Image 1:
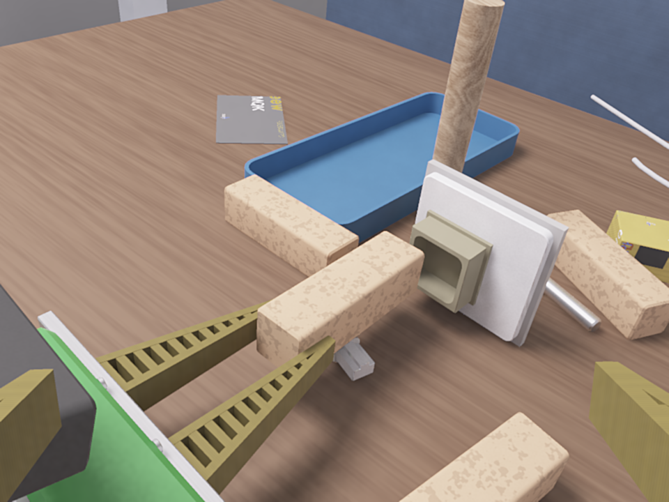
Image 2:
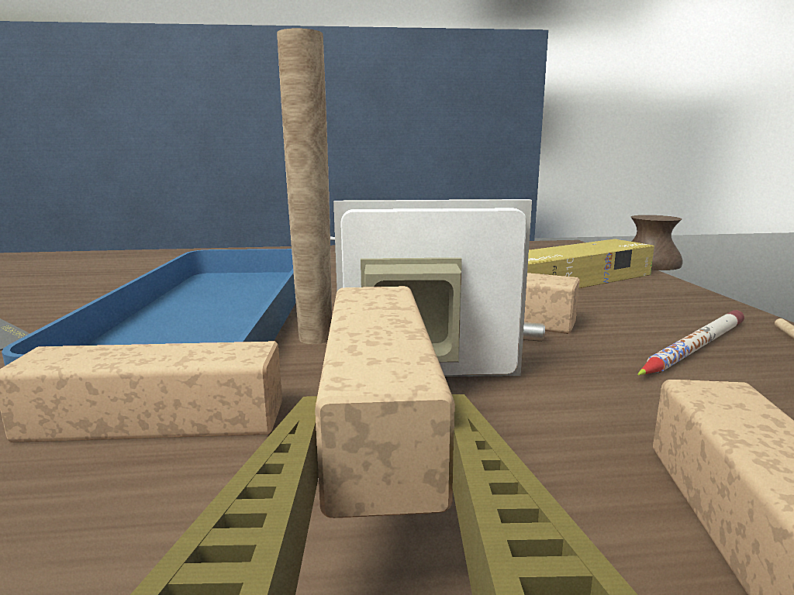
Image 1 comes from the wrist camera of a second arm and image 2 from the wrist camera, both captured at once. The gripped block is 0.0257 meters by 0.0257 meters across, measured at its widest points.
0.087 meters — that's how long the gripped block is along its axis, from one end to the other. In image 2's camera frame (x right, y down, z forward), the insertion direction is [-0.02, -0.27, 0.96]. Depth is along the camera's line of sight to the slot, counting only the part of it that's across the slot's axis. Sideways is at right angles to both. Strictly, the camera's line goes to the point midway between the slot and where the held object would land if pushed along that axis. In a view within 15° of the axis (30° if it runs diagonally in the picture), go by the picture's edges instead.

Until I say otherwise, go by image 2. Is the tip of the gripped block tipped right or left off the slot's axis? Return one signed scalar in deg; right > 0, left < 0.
-3

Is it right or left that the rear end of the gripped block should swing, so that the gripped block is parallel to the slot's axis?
left

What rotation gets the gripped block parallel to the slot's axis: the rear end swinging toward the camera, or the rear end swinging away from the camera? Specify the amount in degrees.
1° away

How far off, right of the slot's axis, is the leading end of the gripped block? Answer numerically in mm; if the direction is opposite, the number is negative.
-13.7

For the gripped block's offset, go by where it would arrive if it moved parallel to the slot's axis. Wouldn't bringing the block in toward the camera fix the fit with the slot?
No
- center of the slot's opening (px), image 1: (433, 269)
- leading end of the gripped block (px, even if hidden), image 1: (400, 261)
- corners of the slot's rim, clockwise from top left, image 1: (415, 232), (463, 261), (451, 306), (406, 277)
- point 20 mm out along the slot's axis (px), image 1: (409, 286)
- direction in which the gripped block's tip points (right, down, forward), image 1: [0.65, -0.39, 0.65]
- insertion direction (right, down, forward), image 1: [0.69, -0.39, 0.61]
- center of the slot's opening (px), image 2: (412, 318)
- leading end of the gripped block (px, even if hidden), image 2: (374, 322)
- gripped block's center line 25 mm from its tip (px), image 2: (376, 346)
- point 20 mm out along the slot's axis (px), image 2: (415, 337)
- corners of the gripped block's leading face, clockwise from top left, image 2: (339, 289), (408, 288), (408, 353), (341, 355)
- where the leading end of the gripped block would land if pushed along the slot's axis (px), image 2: (375, 313)
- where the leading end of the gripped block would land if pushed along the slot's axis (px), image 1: (413, 253)

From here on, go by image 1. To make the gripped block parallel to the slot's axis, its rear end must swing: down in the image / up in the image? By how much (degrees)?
2° up

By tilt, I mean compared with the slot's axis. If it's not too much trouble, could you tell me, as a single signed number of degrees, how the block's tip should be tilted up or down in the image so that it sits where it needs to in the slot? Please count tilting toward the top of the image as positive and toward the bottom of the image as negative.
-2°
